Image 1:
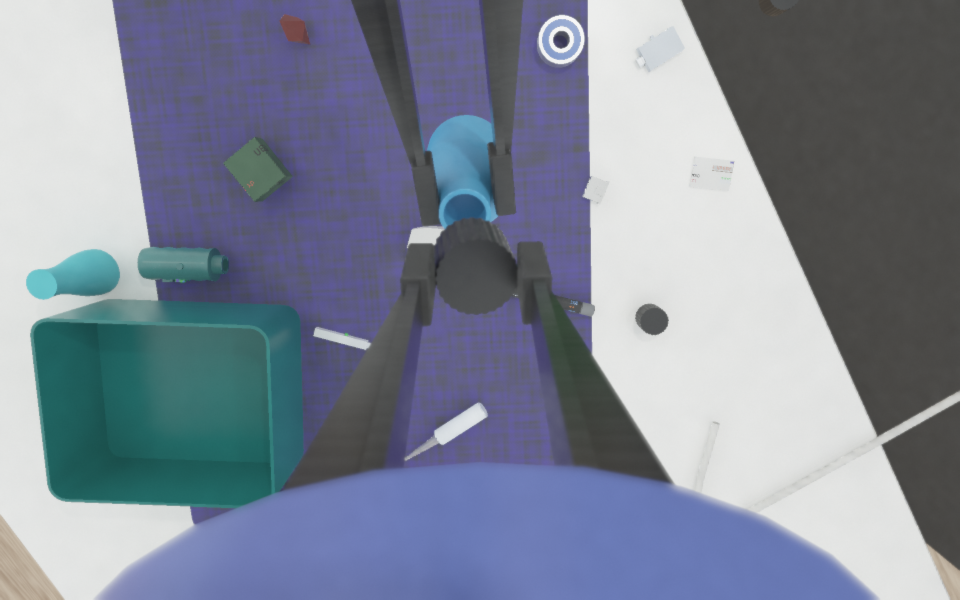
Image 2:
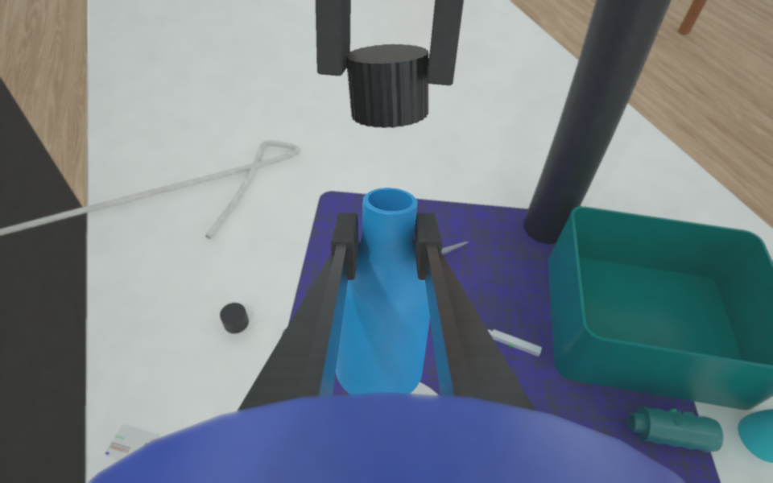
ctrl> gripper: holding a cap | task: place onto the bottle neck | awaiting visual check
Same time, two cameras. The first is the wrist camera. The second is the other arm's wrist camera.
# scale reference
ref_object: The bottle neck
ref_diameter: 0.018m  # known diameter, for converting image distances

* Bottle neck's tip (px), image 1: (464, 214)
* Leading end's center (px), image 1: (471, 253)
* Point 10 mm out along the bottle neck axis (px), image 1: (464, 224)
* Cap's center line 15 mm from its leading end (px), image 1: (476, 274)
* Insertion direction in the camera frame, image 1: [-0.01, -0.46, 0.89]
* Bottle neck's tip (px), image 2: (390, 199)
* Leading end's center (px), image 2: (389, 114)
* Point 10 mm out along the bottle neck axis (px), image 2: (392, 172)
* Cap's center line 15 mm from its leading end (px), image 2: (387, 62)
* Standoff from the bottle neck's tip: 27.9 mm
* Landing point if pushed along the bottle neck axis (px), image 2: (384, 195)
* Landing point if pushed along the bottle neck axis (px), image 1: (471, 222)
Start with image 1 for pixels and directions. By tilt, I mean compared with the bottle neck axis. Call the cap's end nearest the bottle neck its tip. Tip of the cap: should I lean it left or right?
Right.
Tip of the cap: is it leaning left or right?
Left.
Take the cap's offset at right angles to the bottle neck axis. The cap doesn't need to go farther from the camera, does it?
No, it doesn't.
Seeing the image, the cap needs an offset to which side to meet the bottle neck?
The left
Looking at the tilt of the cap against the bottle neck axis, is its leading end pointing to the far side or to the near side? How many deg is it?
Far side, 1 deg
